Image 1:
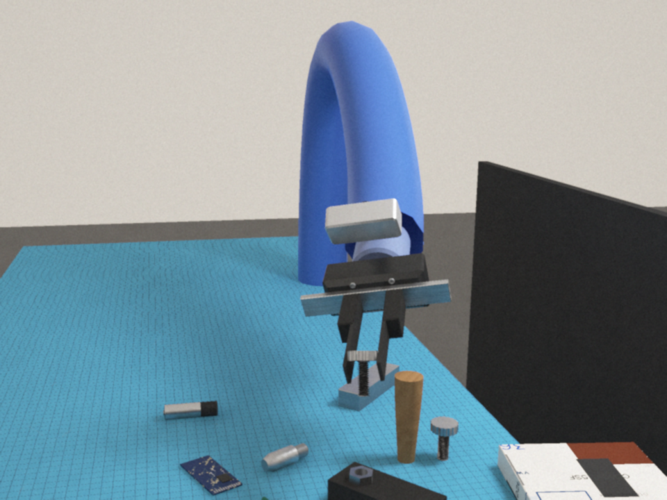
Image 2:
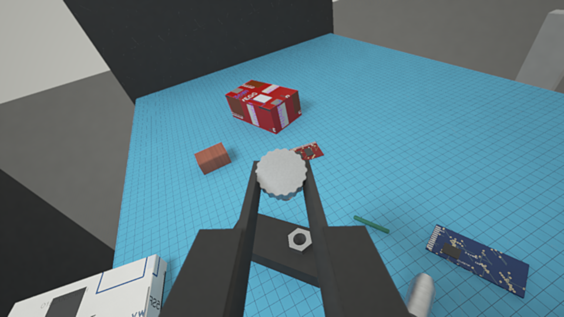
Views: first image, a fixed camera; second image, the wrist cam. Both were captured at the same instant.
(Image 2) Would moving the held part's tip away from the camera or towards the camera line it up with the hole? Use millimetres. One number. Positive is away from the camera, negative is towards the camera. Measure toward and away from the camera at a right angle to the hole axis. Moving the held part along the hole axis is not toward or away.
3.8
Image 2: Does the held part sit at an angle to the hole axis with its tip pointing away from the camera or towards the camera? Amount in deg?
Away, 23°
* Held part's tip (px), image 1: [363, 396]
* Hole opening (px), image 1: [361, 472]
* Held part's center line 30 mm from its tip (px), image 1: [363, 356]
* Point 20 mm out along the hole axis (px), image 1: [361, 448]
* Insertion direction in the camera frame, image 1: [-0.01, 0.97, 0.23]
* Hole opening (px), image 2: [299, 239]
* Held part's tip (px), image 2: [285, 193]
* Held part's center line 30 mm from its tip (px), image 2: [281, 174]
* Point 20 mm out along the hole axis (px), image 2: [295, 225]
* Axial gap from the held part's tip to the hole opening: 60.5 mm
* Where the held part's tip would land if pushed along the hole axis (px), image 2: [299, 243]
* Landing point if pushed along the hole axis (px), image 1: [362, 469]
